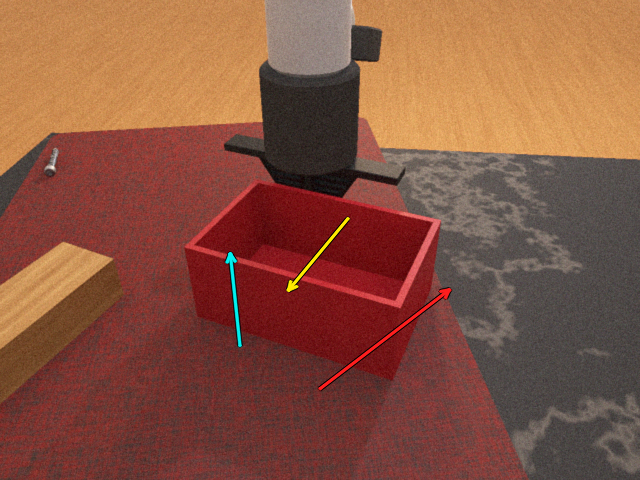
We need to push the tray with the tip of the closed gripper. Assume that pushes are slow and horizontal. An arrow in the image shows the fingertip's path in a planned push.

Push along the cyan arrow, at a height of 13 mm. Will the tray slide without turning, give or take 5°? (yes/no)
no

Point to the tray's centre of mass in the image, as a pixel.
(317, 276)
